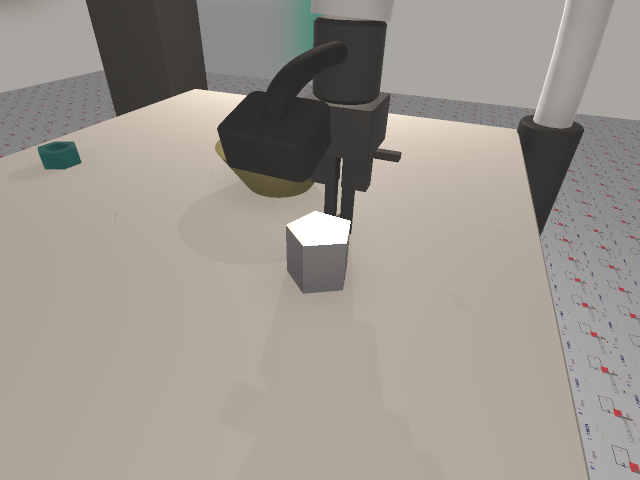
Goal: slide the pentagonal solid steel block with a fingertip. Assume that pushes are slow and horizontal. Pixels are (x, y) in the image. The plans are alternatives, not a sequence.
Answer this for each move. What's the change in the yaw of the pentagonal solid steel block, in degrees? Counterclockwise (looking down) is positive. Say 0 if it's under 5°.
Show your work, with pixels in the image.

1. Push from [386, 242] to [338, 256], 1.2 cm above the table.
Center of mass: [319, 252]
The line of the push goes through the center of mass.
That leaves almost no lever to turn it.
Answer: 0

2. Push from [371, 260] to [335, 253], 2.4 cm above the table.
Center of mass: [319, 252]
Looking along the push, its line passes 0.1 cm left of the center of mass.
That leaves almost no lever to turn it.
Answer: 0

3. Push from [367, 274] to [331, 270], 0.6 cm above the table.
Center of mass: [319, 252]
The line of the push goes through the center of mass.
That leaves almost no lever to turn it.
Answer: 0
